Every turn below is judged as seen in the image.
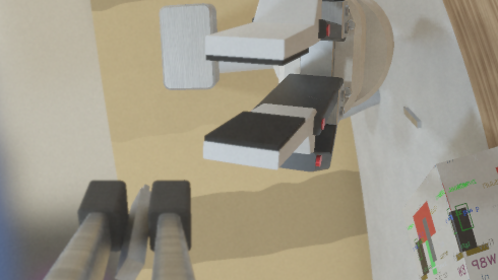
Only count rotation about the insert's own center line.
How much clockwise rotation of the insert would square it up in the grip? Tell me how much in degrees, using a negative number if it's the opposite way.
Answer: -28

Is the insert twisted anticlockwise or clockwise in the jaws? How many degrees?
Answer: 28° clockwise
